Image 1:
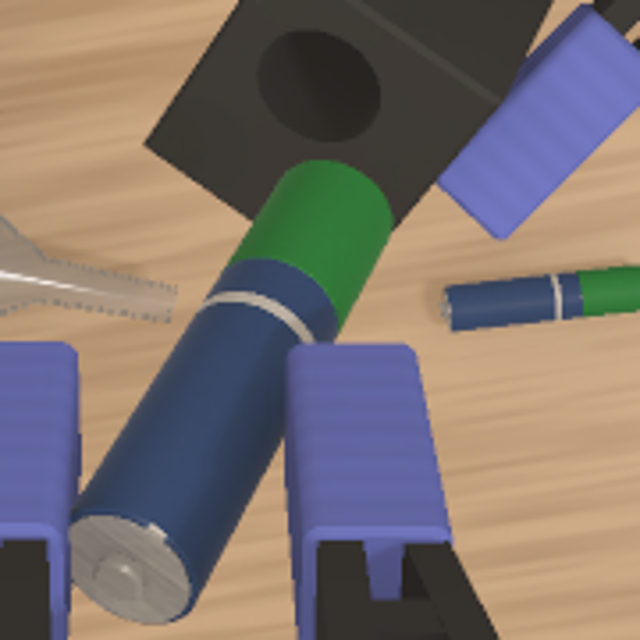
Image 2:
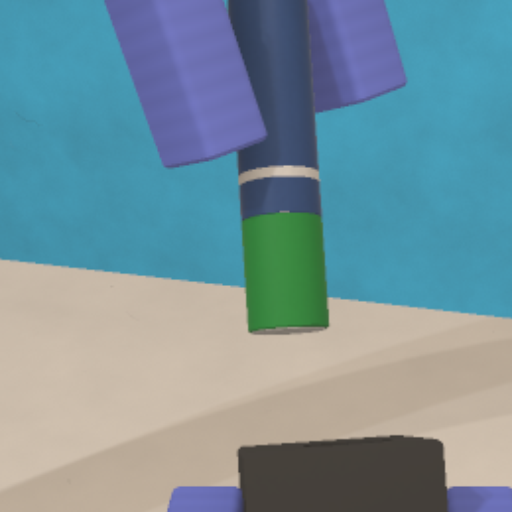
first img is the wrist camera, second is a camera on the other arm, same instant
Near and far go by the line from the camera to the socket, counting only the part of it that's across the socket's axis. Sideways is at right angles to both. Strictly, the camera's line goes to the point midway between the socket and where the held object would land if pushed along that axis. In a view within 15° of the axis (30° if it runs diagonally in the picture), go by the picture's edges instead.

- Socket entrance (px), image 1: (318, 86)
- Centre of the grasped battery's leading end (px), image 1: (334, 209)
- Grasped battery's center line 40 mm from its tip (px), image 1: (147, 530)
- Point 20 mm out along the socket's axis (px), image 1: (239, 207)
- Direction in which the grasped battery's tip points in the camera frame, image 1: [0.41, -0.51, 0.76]
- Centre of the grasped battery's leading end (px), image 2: (289, 331)
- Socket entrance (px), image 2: (347, 442)
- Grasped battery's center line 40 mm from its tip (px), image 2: (269, 28)
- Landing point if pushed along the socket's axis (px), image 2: (296, 447)
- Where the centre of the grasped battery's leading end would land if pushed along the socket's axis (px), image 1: (387, 118)
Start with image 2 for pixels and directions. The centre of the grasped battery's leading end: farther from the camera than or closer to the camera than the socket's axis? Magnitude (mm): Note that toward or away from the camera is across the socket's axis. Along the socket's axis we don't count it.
Closer, 2.2 mm
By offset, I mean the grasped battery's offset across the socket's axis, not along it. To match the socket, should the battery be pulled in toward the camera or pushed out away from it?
Pushed out
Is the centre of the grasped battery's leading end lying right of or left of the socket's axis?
Left
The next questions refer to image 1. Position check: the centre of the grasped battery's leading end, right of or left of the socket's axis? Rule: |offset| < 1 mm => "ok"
Right
